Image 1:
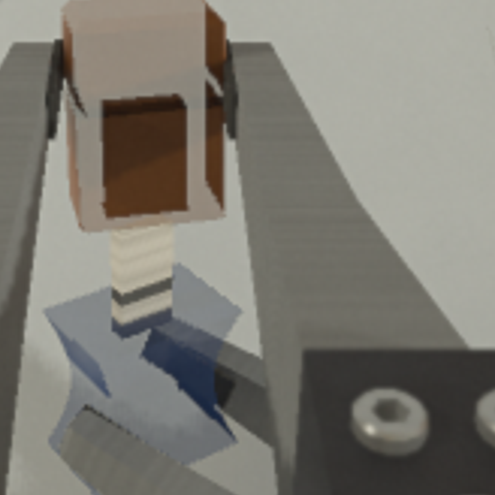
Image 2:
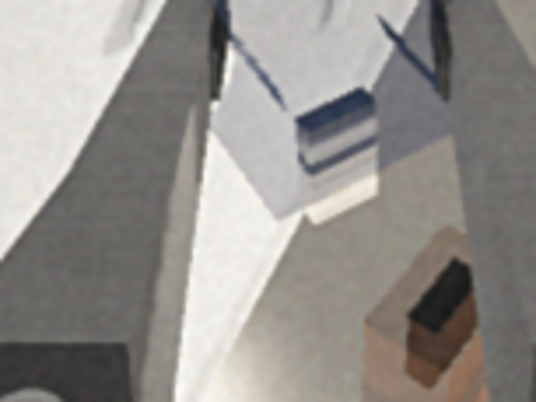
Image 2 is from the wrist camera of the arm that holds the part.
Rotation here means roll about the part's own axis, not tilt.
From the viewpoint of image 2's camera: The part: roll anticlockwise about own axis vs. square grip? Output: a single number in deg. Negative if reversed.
31
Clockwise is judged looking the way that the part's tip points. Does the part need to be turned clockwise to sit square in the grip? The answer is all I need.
yes
